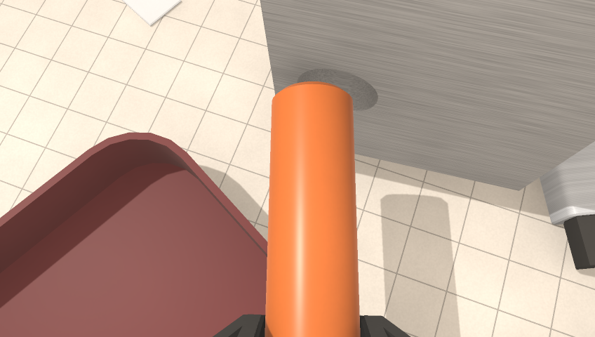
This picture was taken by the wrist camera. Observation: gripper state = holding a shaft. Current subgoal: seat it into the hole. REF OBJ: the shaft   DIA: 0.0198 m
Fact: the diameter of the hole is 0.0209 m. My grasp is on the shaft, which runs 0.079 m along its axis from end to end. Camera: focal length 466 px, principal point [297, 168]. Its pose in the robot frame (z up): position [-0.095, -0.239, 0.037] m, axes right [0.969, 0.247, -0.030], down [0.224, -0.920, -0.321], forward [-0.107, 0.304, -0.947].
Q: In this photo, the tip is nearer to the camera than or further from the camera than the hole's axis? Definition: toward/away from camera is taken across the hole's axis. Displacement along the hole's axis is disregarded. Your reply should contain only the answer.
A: nearer
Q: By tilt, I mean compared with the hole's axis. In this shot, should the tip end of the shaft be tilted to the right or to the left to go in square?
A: It should be tilted to the right.
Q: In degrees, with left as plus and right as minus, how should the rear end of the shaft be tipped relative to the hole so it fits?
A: +14°
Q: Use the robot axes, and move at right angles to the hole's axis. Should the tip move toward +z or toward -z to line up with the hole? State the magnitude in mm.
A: 2.9 mm -z
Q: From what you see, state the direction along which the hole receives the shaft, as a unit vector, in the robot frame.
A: [0.00, 1.00, 0.00]
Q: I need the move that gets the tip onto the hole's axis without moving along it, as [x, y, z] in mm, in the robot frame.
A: [5.3, 0.0, -2.9]
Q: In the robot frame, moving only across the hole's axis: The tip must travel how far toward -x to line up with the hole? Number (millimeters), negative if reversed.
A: -5.3
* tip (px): [312, 98]
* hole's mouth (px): [337, 91]
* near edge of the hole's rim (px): [343, 71]
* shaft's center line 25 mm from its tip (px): [312, 196]
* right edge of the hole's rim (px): [377, 102]
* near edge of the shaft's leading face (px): [315, 81]
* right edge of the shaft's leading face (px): [345, 99]
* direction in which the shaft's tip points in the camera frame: [0.01, -0.95, 0.32]
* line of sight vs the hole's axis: 62°
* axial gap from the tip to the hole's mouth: 4.7 mm
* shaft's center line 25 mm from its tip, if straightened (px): [286, 193]
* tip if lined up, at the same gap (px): [332, 108]
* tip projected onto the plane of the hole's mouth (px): [316, 81]
